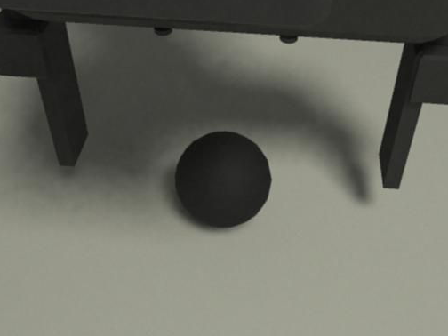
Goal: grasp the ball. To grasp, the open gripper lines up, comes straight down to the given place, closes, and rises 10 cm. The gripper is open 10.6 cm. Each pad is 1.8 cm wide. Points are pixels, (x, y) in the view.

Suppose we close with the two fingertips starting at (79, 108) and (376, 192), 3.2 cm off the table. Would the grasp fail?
Yes.
